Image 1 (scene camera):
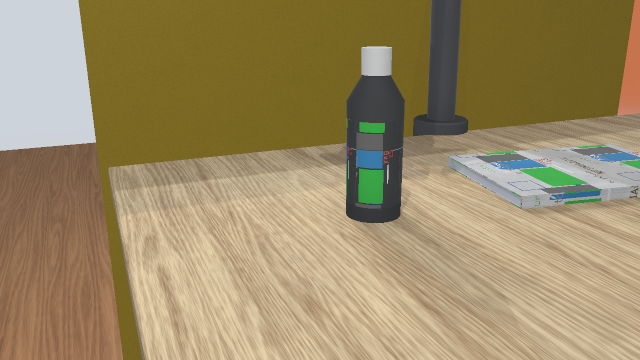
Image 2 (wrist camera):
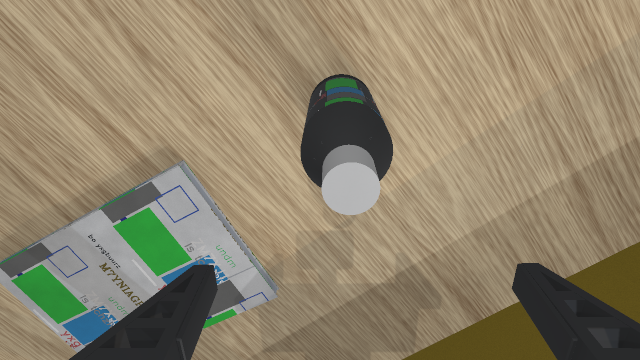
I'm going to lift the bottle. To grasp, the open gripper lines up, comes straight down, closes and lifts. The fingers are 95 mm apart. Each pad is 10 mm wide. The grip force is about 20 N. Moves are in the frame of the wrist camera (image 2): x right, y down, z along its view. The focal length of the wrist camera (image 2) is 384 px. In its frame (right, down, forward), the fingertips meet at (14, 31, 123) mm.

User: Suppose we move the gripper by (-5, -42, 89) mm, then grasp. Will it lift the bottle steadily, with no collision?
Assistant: Yes.

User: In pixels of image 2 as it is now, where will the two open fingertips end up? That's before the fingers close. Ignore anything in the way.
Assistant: (250, 161) and (423, 159)

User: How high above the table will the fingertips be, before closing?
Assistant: 131 mm

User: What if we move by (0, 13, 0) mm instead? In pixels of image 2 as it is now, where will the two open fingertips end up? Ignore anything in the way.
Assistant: (216, 318) and (514, 317)

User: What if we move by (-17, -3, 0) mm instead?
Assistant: (162, 267) and (459, 265)

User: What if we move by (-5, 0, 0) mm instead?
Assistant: (201, 277) and (498, 275)

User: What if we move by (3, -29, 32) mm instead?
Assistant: (244, 185) and (480, 182)
